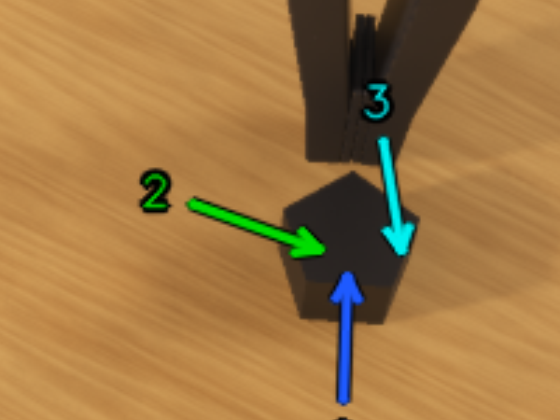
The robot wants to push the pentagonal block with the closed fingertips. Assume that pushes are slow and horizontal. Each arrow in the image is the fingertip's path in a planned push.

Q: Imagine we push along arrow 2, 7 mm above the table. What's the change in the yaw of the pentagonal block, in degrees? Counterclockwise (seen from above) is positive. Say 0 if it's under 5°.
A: 0

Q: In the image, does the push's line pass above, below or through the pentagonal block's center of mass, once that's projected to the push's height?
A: Through it

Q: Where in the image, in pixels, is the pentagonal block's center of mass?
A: (347, 252)

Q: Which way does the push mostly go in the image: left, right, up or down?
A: right

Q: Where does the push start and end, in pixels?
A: From (192, 203) to (319, 249)
